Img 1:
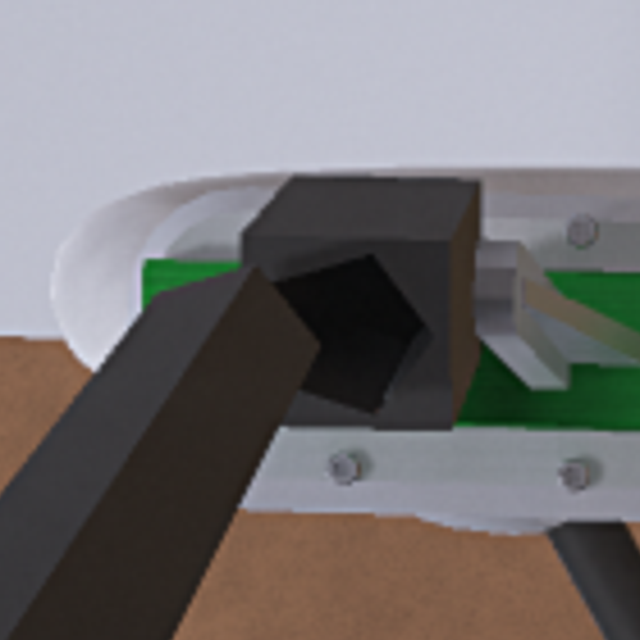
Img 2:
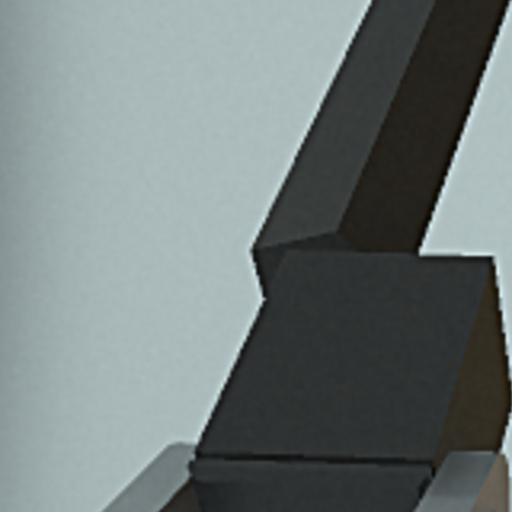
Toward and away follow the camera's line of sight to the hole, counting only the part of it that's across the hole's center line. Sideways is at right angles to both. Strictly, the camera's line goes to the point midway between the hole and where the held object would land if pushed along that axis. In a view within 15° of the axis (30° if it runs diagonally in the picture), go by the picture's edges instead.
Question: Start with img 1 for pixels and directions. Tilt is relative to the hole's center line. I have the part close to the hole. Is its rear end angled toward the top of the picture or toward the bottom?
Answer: Bottom

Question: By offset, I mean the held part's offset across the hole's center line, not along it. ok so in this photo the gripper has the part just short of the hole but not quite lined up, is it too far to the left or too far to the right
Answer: too far to the left

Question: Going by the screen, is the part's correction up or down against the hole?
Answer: The correction is down on the screen.

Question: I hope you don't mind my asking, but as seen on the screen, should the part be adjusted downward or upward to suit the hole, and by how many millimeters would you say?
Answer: Downward, 0.8 mm

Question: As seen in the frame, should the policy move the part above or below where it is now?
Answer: Below
